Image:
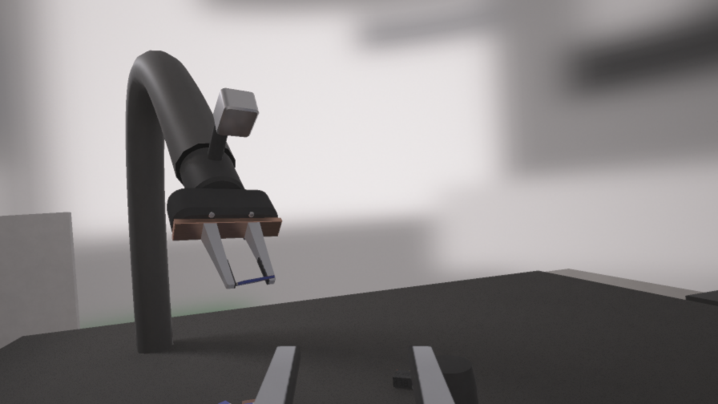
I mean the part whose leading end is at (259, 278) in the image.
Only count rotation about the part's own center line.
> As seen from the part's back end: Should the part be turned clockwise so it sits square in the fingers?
no

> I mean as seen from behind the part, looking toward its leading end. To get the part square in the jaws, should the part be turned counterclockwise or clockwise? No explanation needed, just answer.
counterclockwise

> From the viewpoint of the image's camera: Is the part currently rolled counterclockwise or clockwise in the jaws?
counterclockwise
